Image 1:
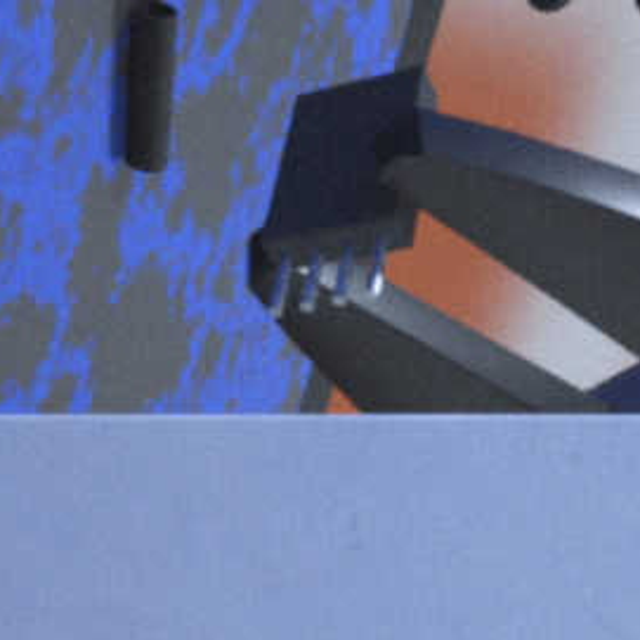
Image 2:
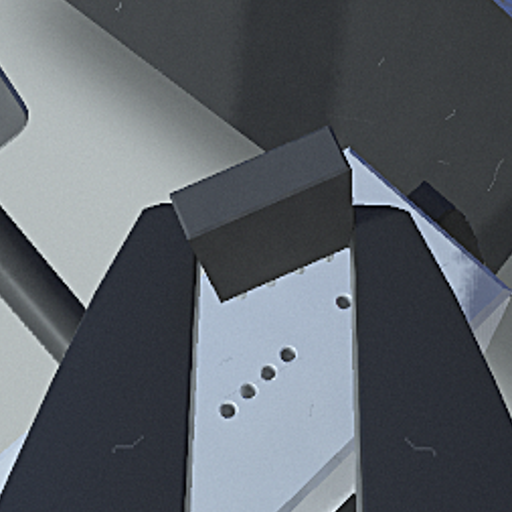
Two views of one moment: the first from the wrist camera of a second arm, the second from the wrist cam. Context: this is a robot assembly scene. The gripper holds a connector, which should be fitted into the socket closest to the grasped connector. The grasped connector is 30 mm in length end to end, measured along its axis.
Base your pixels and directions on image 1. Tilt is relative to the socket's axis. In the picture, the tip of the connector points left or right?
left
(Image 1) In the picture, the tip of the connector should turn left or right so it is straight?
right
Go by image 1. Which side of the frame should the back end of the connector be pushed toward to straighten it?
Left
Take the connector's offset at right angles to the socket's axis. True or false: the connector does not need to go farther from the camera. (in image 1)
False
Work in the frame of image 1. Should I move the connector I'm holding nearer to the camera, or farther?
I should move it farther.
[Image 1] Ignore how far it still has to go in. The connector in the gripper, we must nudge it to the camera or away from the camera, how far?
Away from the camera, 1.0 mm.
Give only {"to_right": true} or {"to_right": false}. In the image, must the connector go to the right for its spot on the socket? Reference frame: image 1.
{"to_right": true}
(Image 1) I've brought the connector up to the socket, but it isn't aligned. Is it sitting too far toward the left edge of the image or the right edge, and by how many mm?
The left edge, 6.5 mm
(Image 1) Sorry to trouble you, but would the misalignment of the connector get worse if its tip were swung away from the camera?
No
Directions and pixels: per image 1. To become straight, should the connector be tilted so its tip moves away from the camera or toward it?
It should be tilted so its tip moves away from the camera.
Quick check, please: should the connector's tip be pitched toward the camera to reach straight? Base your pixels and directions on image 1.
No
